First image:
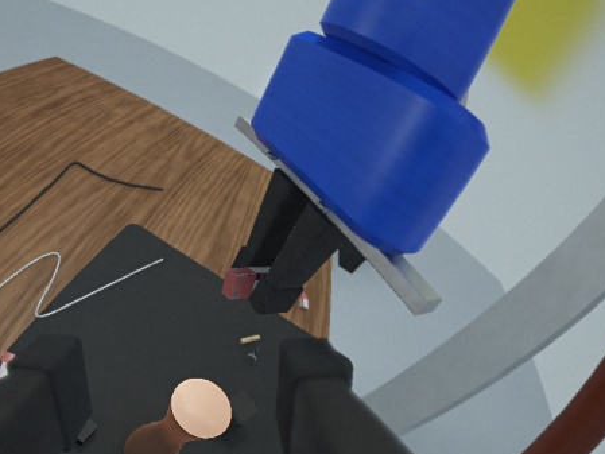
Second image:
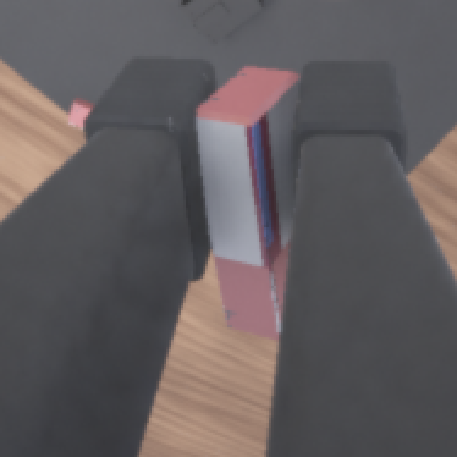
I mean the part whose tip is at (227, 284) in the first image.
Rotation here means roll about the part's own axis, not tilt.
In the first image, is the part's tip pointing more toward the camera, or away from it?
toward
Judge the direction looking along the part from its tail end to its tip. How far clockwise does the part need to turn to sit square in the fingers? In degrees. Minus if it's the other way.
-18.4
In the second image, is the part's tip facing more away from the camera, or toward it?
away
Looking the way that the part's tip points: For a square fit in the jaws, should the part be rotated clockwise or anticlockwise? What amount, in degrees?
18.4° anticlockwise
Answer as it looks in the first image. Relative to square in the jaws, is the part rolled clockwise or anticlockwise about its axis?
anticlockwise
